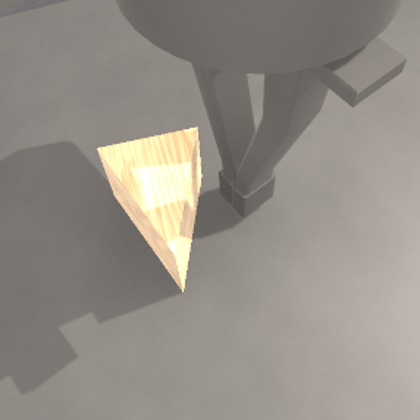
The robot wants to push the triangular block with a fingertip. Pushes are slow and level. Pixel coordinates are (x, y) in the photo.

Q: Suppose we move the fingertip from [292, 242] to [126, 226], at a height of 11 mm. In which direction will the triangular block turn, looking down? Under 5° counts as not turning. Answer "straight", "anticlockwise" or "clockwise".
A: clockwise
